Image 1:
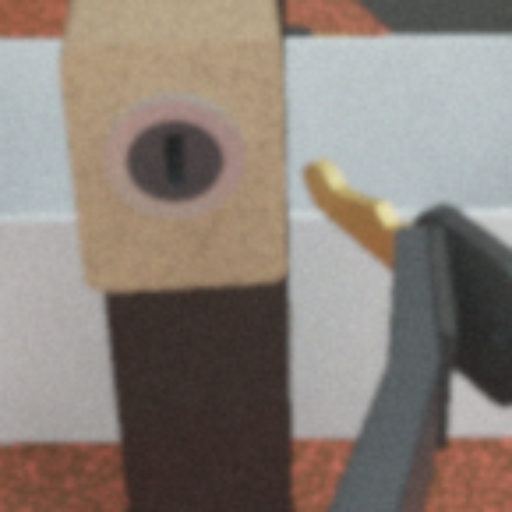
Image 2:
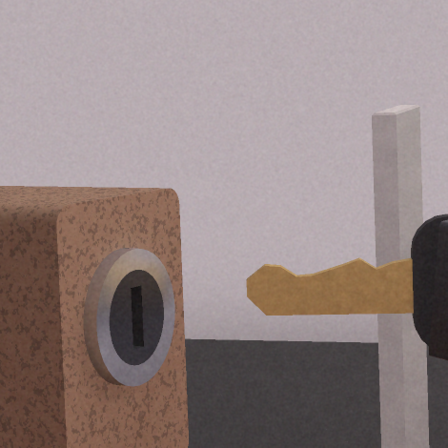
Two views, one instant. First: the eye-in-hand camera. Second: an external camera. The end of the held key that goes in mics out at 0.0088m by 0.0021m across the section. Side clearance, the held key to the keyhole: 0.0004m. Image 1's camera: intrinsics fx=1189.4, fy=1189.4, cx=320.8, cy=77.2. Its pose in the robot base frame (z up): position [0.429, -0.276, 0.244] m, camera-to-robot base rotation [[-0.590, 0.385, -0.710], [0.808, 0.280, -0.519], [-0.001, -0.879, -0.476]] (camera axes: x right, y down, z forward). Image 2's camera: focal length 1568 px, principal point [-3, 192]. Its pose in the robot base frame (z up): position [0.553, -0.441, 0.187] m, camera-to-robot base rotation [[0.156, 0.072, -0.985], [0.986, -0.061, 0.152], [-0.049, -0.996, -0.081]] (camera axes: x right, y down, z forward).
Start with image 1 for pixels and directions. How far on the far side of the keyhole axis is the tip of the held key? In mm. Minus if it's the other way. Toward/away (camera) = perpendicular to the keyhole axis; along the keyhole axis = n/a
-1.9
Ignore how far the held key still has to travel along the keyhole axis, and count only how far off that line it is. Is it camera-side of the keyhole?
Yes.
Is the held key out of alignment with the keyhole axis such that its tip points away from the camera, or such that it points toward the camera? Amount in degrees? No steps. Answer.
Toward, 1°
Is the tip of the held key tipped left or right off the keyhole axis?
Left
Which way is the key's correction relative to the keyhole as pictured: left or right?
Left
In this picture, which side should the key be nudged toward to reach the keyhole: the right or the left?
It should be nudged toward the left.
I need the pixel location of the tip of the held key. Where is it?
[308, 170]
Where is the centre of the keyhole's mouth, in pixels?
[174, 161]
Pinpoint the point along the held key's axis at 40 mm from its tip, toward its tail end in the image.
[490, 318]
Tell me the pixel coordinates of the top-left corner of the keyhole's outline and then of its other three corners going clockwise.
[163, 135], [182, 134], [186, 187], [167, 188]
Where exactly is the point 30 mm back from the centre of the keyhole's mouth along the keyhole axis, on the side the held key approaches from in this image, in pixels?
[171, 285]
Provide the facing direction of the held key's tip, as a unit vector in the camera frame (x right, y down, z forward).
[-0.56, -0.39, 0.73]
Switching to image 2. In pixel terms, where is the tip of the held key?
[246, 287]
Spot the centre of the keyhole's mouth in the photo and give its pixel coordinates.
[137, 317]
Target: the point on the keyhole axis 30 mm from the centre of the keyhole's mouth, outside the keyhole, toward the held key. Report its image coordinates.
[311, 331]
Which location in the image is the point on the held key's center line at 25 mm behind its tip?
[406, 284]
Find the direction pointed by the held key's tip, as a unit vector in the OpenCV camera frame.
[-0.98, 0.03, 0.19]
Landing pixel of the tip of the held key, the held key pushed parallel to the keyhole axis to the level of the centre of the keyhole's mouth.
[204, 285]
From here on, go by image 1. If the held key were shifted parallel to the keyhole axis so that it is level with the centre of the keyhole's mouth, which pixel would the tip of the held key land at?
[304, 142]
